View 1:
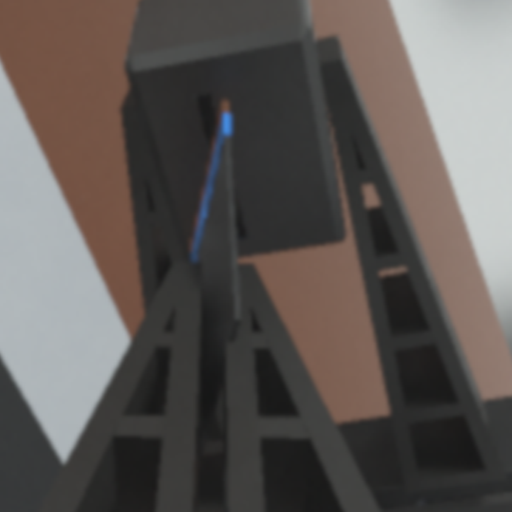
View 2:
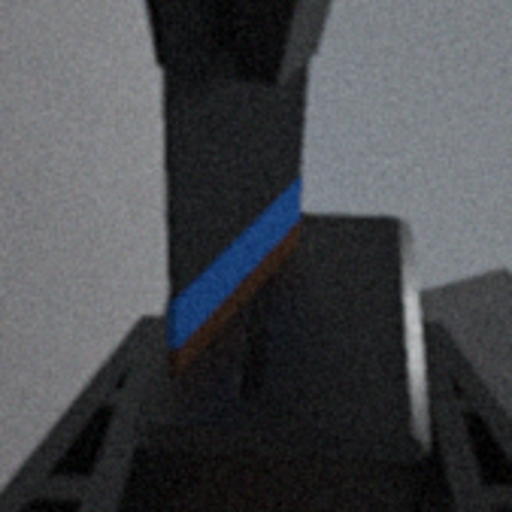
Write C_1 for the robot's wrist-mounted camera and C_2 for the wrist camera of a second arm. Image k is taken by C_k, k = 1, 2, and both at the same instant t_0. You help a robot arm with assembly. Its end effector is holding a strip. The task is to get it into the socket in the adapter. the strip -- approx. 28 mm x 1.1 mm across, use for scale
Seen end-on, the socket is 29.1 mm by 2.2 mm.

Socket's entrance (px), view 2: (258, 309)
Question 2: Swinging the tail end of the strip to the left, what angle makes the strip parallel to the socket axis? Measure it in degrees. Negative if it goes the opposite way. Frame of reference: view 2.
+3
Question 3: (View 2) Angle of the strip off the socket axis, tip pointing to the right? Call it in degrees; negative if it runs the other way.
-3
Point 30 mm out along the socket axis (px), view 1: (218, 292)
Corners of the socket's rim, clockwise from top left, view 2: (259, 237), (276, 238), (258, 399), (236, 398)
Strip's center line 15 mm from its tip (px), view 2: (242, 190)
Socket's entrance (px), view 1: (222, 171)
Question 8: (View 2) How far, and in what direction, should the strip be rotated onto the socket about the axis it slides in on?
24 degrees counterclockwise
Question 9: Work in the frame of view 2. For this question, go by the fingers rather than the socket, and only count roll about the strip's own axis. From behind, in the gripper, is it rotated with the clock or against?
with
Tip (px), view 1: (209, 174)
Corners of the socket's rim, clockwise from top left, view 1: (195, 96), (209, 94), (246, 237), (234, 239)
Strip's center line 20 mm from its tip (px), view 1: (210, 249)
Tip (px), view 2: (239, 304)
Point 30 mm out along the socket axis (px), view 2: (255, 57)
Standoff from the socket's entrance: 0 mm
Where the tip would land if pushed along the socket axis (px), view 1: (209, 172)
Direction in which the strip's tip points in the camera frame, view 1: [-0.03, -0.61, 0.79]
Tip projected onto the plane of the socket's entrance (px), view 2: (239, 308)
